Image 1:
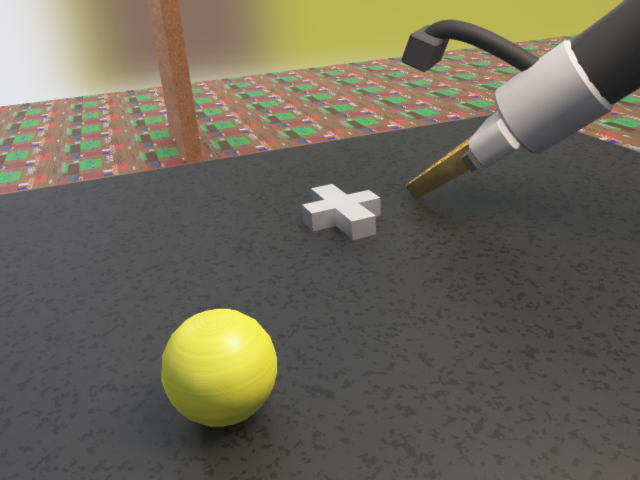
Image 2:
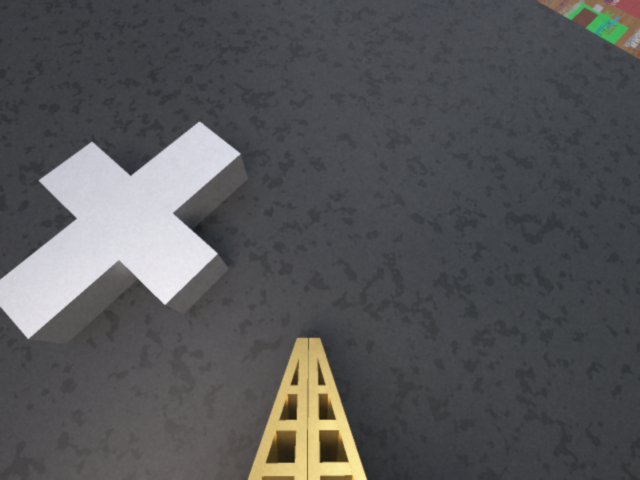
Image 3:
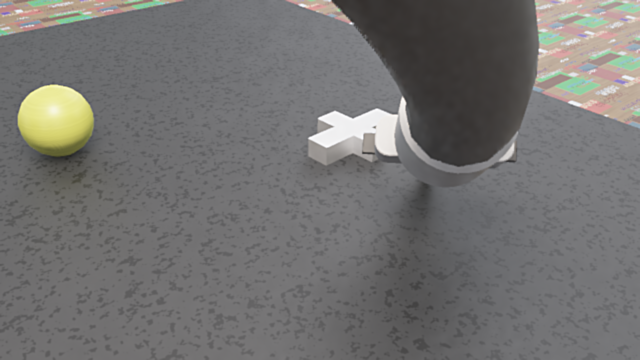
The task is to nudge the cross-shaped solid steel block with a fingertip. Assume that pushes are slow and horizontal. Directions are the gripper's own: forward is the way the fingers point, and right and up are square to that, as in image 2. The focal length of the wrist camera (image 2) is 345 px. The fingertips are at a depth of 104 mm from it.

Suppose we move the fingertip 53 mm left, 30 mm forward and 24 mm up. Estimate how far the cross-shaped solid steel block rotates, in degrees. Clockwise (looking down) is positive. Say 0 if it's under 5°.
0
